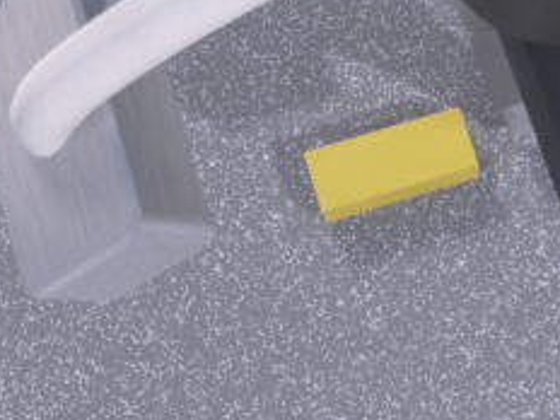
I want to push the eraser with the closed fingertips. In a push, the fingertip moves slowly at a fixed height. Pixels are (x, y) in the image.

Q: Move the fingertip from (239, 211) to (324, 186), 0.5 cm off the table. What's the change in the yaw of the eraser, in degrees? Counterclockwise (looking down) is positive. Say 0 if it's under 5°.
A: 0
